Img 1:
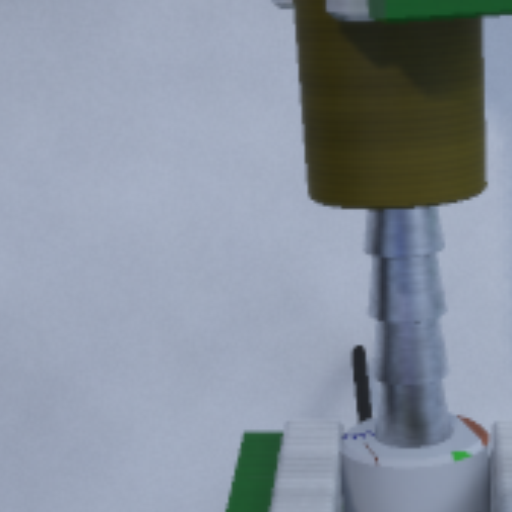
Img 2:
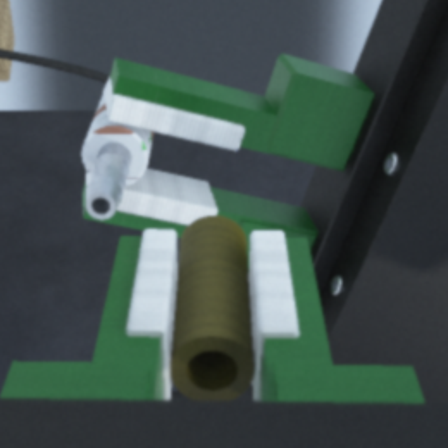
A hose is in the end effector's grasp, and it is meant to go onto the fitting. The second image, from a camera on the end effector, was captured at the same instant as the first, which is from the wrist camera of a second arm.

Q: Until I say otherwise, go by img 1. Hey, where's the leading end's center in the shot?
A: (397, 193)
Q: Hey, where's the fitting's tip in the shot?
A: (401, 185)
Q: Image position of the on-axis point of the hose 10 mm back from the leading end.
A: (390, 57)
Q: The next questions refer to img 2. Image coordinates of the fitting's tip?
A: (100, 206)
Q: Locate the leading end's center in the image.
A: (213, 244)
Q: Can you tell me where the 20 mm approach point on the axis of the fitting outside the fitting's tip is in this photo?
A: (86, 254)
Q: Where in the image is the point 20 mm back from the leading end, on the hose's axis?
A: (213, 297)
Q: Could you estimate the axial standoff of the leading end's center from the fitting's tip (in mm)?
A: 3.6
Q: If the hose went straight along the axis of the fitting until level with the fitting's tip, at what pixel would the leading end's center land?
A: (213, 236)
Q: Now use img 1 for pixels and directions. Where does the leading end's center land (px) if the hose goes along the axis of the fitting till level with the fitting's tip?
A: (399, 239)
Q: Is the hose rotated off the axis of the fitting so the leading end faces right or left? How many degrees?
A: 0 deg
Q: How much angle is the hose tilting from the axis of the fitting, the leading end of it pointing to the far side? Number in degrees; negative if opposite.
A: 0
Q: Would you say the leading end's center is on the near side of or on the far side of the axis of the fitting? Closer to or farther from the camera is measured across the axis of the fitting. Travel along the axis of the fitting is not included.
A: near side
